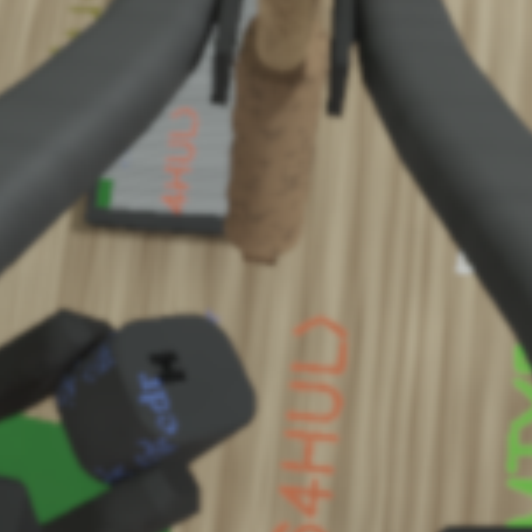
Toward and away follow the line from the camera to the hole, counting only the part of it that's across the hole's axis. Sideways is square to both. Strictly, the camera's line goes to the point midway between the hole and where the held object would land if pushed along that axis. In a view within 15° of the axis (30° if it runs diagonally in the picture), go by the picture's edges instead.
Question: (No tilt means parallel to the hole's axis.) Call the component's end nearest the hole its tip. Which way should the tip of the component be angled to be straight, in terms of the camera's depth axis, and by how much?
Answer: Toward the camera, 21°

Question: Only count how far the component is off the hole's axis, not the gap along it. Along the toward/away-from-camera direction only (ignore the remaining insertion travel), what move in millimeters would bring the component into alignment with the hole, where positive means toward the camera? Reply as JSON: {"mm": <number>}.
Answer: {"mm": 3}

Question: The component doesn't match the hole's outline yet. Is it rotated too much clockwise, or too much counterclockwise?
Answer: It's rotated too much clockwise.

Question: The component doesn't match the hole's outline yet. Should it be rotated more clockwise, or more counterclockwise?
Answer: It should be rotated more counterclockwise.

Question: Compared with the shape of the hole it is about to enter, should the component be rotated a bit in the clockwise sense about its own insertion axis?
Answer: No

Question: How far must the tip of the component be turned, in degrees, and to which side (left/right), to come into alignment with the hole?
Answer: 22 degrees, left

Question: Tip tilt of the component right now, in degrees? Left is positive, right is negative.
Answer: -22°

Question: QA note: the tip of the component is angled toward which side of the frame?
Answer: Right

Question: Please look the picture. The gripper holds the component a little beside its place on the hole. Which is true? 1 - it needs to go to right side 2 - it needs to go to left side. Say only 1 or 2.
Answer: 1

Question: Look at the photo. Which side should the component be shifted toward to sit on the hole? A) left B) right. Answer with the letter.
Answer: B
